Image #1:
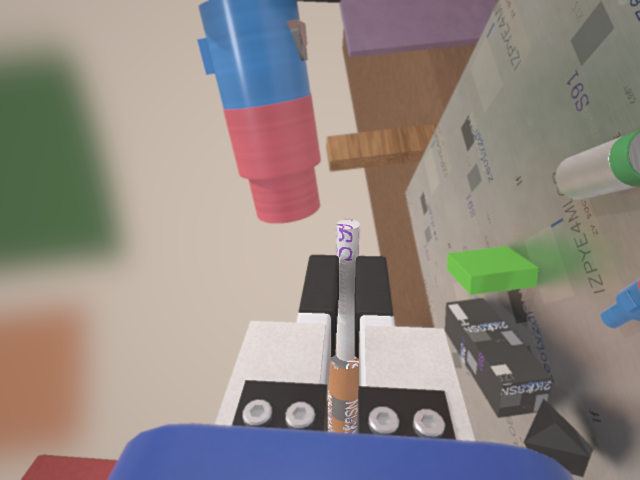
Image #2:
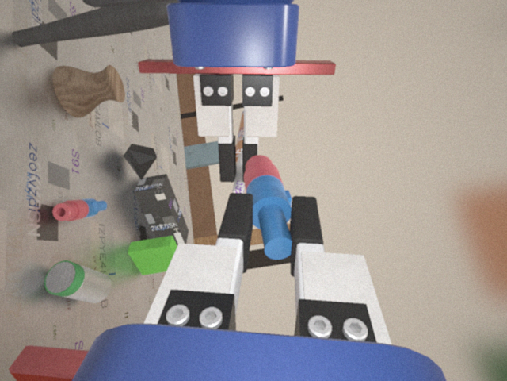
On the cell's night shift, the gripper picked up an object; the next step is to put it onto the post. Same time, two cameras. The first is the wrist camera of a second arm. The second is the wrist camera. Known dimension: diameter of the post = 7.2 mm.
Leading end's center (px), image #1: (288,210)
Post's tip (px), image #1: (348,224)
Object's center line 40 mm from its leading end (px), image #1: (249,9)
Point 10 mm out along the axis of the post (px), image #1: (348,193)
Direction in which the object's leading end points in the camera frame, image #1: [0.15, 0.89, 0.43]
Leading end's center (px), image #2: (259,167)
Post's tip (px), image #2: (237,194)
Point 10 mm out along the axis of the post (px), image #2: (236,203)
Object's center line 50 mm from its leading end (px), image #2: (274,227)
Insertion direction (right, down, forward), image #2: [0.03, -0.53, 0.85]
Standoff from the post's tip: 16 mm
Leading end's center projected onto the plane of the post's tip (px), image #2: (259,154)
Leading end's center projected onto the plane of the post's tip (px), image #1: (292,270)
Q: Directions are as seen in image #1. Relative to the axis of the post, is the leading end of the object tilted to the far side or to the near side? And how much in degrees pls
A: Near side, 1°
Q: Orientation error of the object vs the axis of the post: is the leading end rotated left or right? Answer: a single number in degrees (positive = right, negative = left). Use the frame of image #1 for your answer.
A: 7
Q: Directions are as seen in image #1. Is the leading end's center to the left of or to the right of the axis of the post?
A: Left
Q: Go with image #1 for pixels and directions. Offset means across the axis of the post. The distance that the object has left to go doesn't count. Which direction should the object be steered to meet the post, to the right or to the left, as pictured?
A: It should be steered to the right.
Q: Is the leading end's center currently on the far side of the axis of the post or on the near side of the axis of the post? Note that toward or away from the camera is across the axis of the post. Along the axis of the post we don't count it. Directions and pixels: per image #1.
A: Near side
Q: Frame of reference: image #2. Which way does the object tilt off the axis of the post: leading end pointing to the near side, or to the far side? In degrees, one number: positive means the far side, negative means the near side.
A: 0
